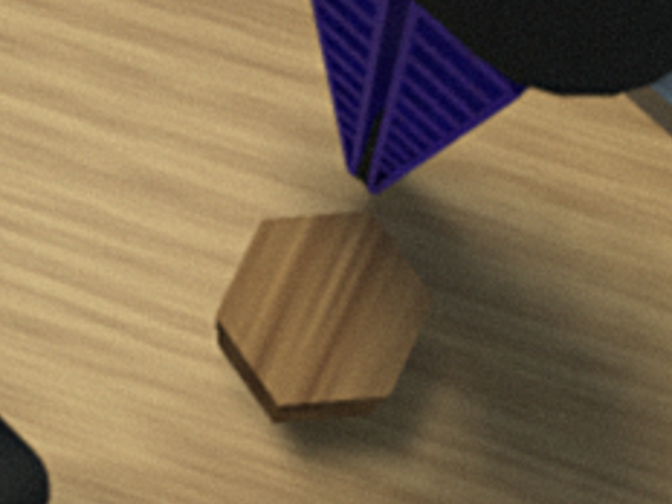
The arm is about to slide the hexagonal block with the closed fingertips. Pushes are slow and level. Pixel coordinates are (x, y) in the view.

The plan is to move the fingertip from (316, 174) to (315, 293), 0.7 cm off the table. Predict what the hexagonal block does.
It slides along with almost no turn.
